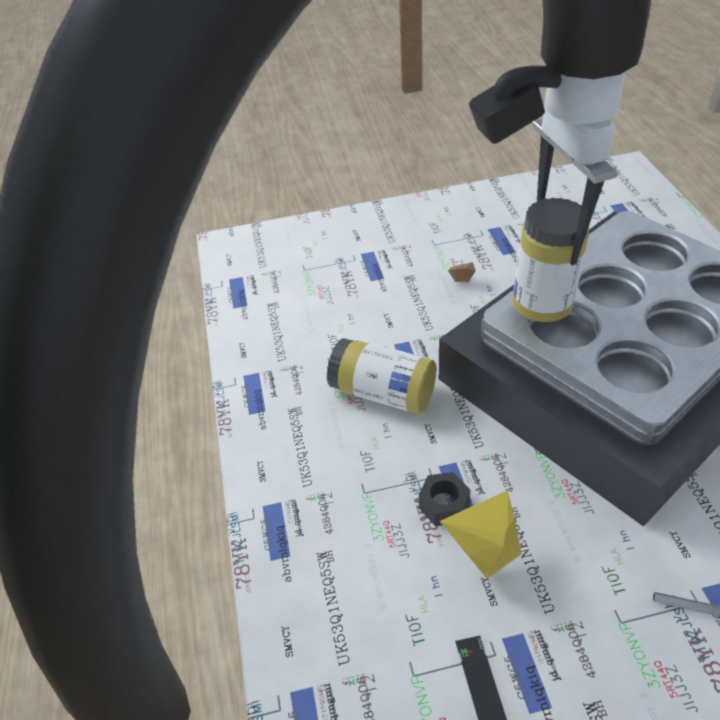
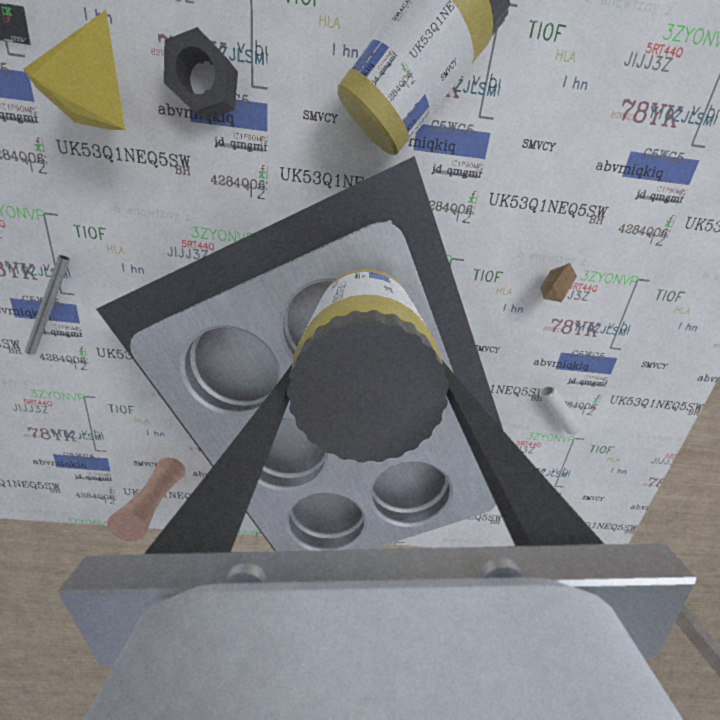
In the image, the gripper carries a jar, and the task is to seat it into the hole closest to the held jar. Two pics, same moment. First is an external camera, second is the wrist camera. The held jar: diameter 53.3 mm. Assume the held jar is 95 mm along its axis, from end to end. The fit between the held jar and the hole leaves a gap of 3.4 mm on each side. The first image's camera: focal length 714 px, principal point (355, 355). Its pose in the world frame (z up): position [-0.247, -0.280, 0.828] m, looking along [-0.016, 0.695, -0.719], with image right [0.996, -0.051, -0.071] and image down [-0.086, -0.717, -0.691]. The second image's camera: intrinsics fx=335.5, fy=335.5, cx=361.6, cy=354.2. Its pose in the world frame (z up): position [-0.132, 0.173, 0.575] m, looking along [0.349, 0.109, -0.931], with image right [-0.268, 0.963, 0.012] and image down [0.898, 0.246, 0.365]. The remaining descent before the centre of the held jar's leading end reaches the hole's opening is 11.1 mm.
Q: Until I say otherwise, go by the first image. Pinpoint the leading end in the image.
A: (541, 302)

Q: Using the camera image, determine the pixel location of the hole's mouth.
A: (564, 322)

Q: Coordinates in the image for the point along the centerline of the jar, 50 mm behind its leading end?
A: (550, 259)

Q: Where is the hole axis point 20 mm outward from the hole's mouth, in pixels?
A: (567, 306)

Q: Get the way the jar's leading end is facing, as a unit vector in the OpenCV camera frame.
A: [0.05, 0.69, 0.72]

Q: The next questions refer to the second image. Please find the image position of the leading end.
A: (365, 315)

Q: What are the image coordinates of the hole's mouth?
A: (331, 330)

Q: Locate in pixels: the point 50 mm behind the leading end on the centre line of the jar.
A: (366, 347)

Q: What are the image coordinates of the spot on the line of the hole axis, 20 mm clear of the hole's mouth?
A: (328, 341)

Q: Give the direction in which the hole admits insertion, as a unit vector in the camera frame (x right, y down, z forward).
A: [-0.01, -0.37, 0.93]

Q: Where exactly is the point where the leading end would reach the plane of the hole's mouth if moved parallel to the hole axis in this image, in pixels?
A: (364, 311)

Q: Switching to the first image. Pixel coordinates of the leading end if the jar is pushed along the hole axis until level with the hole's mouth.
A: (540, 312)

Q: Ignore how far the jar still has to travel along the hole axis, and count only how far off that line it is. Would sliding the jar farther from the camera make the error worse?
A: Yes

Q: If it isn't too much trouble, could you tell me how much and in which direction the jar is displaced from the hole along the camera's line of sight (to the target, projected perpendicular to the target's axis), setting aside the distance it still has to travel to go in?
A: 9.7 mm away from the camera

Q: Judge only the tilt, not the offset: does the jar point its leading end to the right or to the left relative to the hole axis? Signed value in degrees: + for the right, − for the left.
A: -1

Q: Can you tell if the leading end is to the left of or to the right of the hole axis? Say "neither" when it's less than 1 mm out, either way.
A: left

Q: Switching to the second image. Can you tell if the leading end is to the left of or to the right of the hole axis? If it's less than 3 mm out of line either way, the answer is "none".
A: right

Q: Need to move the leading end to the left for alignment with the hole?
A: yes
